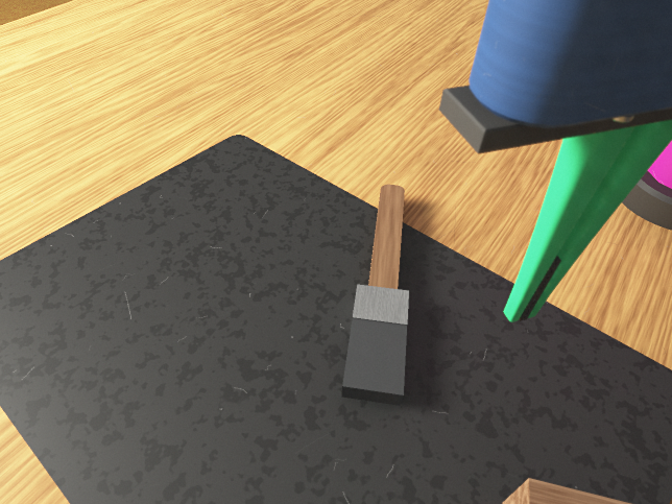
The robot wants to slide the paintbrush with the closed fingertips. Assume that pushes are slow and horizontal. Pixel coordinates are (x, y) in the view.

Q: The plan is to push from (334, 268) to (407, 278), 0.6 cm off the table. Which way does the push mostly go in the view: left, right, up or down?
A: right

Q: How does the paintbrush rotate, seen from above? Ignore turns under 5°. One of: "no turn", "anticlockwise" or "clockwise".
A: clockwise
